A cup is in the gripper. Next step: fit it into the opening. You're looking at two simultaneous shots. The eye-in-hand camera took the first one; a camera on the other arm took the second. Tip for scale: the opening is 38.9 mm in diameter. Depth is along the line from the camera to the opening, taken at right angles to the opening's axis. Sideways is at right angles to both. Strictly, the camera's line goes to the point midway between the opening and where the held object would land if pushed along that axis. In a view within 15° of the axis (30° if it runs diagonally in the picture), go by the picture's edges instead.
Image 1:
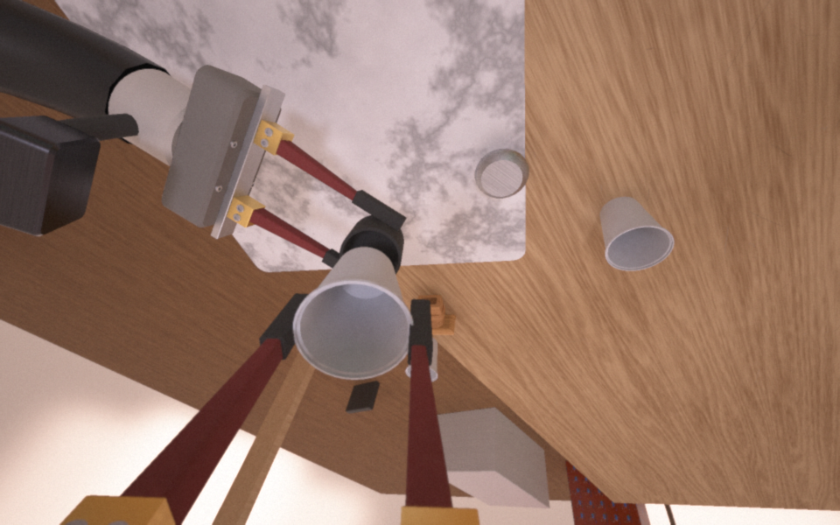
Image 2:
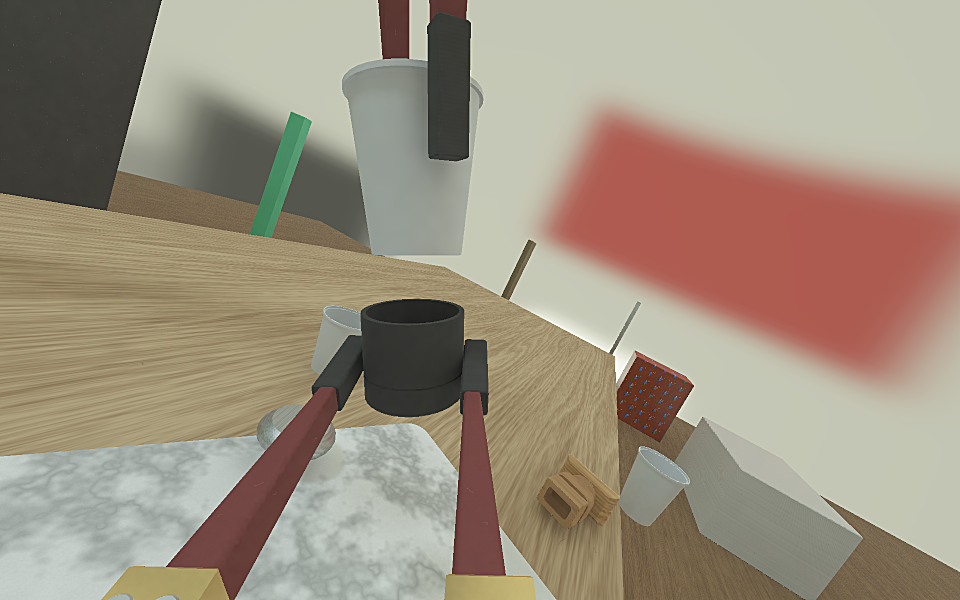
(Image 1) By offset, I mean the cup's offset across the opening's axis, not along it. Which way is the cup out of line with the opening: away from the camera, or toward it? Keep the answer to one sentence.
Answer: It is out of line away from the camera.

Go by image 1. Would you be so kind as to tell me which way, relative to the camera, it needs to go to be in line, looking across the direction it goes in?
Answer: Toward the camera

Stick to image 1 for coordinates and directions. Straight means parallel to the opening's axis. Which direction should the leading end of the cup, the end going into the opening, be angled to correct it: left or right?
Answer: right

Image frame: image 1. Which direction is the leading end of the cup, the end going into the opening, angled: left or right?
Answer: left

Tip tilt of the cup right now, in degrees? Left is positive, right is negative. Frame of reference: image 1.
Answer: +5°
